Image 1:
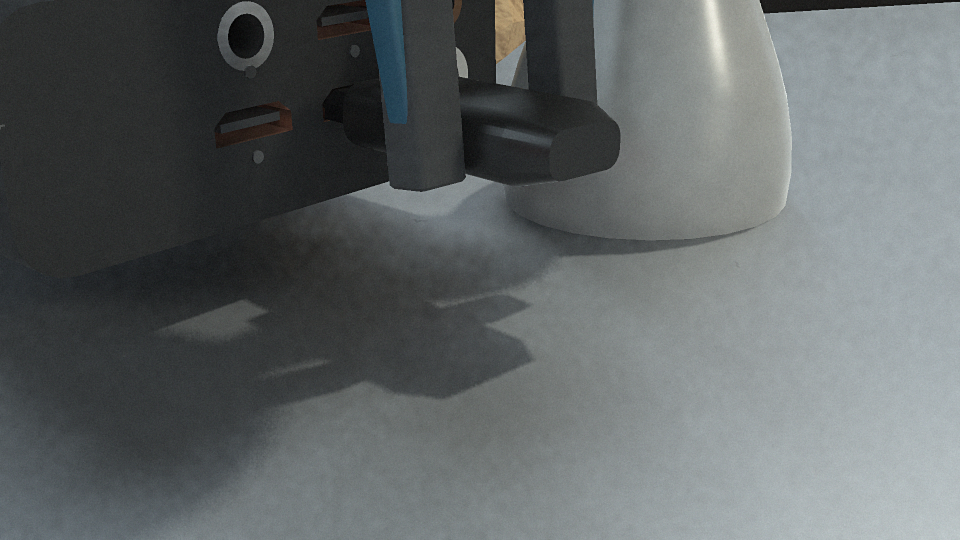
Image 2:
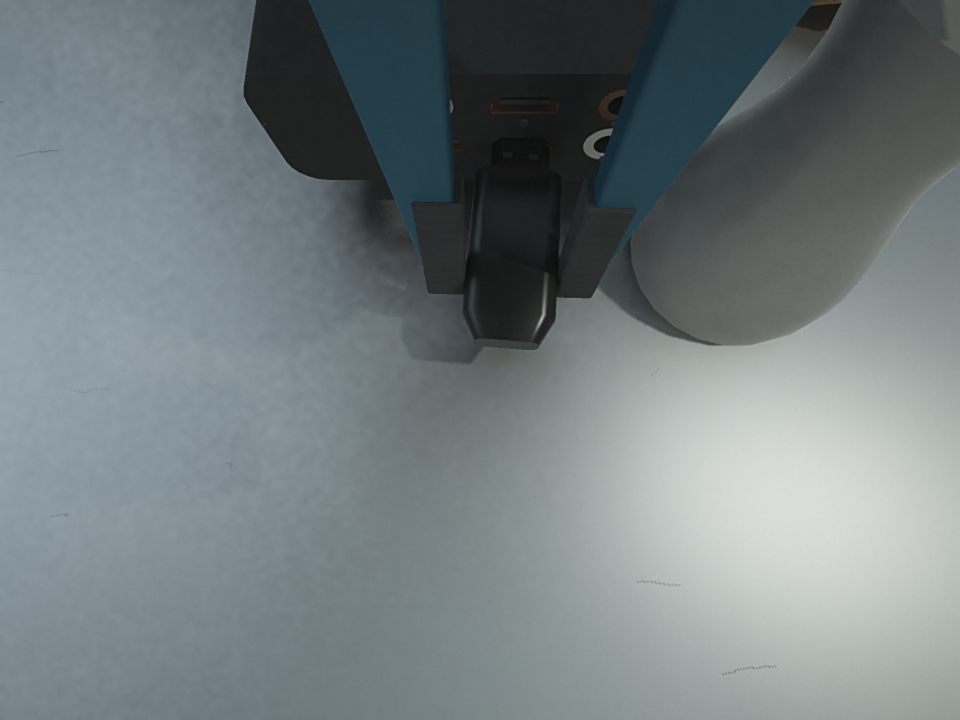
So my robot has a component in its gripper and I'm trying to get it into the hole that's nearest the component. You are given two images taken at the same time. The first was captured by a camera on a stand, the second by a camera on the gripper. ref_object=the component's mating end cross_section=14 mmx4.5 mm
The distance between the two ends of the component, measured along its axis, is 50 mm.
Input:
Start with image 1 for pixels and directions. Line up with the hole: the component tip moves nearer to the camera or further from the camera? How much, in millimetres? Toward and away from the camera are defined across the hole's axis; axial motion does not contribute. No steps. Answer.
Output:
0.1 mm further

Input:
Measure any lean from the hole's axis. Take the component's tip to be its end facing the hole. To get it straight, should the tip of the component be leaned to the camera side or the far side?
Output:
Lean it 3° to the camera side.

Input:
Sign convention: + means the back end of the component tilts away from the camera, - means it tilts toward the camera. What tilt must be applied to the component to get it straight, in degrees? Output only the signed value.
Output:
+3

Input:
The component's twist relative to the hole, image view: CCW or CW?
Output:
CW

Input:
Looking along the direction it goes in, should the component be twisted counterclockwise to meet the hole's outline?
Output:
Yes.
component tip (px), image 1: (358, 99)
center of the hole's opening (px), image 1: (356, 98)
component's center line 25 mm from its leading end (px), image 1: (460, 122)
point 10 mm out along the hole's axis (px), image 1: (397, 107)
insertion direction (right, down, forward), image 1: [-0.73, -0.23, 0.64]
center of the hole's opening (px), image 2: (521, 144)
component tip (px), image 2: (521, 146)
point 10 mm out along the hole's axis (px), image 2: (521, 181)
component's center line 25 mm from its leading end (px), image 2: (514, 240)
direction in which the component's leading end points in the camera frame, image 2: [0.08, -0.97, 0.22]
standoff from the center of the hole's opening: 0.6 mm
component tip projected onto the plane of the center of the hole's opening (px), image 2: (521, 144)
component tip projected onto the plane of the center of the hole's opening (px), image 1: (355, 99)
